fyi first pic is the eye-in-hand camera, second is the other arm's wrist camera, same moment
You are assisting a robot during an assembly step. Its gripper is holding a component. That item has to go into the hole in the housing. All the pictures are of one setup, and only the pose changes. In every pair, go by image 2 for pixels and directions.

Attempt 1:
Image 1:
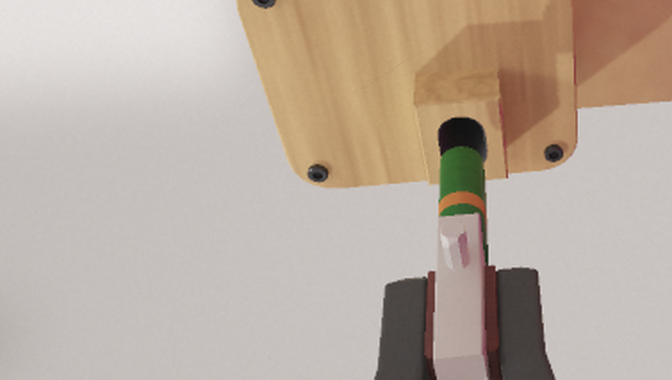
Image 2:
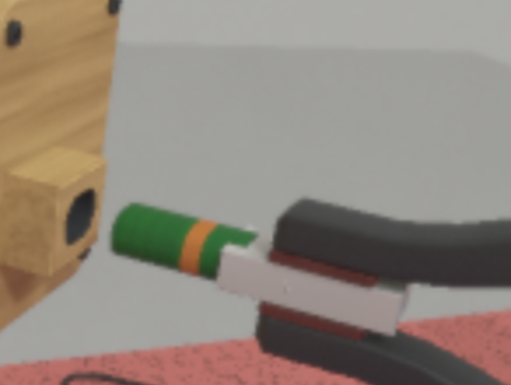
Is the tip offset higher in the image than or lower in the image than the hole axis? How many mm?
0.0 mm

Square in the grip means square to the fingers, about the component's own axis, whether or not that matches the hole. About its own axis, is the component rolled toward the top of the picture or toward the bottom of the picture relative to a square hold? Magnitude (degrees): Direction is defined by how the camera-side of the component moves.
0.0°

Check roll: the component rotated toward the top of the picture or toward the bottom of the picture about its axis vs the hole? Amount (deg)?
0.0°

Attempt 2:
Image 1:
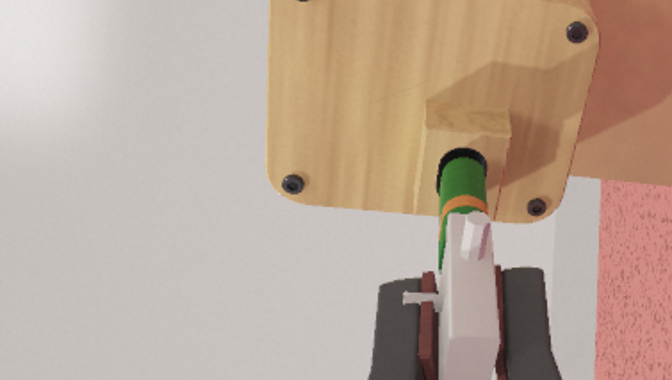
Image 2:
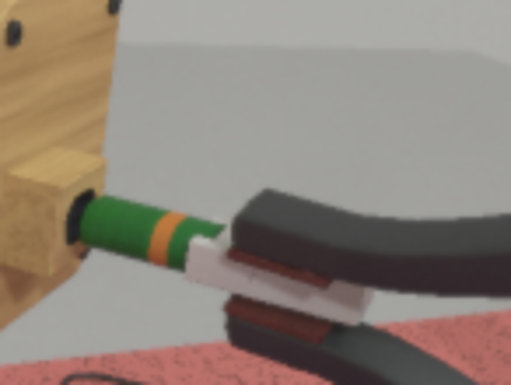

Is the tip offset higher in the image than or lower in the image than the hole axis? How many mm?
0.1 mm higher

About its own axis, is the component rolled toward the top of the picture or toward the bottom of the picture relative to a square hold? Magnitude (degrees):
14.5° up

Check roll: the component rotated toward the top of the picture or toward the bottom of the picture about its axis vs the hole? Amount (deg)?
0.0°
